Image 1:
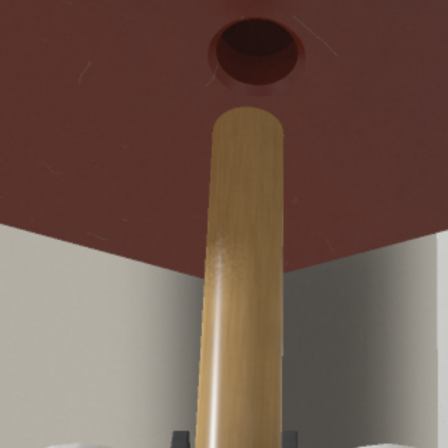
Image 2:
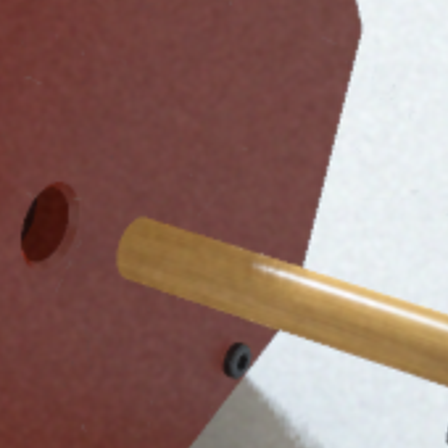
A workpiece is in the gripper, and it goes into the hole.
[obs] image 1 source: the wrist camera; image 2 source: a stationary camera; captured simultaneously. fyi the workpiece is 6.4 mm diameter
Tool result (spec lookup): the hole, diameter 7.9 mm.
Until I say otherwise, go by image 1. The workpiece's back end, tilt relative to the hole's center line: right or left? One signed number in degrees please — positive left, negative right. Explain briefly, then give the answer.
Tip at (248, 134)
30 mm back along its center line: (239, 409)
If it were straight, that would be at (241, 409)
The difference has a component of 1.4 px left
At about 13.24 px/mm, that's 1.4 / 13.24 = 0.1 mm
Its back end leans asin(0.1 / 30) = 0° that way
Final answer: 0
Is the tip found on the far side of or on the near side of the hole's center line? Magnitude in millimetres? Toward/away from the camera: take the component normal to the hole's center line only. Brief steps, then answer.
Image 1: tip at (248, 134), hole at (257, 58)
Image 2: tip at (136, 248), hole at (50, 226)
Let g be the gap along the axis, d the offset away from image 1's camera, and s the offset to the right in image 1
s ≈ -0.6 mm
In image 1 it looks 6.6 mm out along the axis: 0.63 g + 0.77 d = 6.6
In image 2 it looks 8.8 mm out along the axis: 0.82 g - 0.5 d + 0.29 s = 8.8
Solving: g = 10.8 mm, d = -0.3 mm
Final answer: near side, 0.3 mm
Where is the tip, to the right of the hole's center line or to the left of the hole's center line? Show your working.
Tip at (248, 134), hole at (257, 58)
Gap along the axis ≈ 10.8 mm
Pushed straight in, it lands at (250, 55)
Its miss has a component of 6.7 px left
Scale that way ≈ 10.47 px/mm
Offset = 6.7 / 10.47 = 0.6 mm
Final answer: left
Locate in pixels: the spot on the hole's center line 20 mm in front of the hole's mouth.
(253, 211)
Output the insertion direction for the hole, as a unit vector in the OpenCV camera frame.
[-0.03, -0.82, 0.57]
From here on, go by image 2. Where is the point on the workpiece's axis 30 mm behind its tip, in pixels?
(393, 332)
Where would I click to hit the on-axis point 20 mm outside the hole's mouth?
(209, 280)
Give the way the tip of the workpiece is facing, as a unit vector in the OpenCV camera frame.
[-0.81, -0.29, 0.51]
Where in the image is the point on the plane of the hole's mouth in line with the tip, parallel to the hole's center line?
(52, 220)
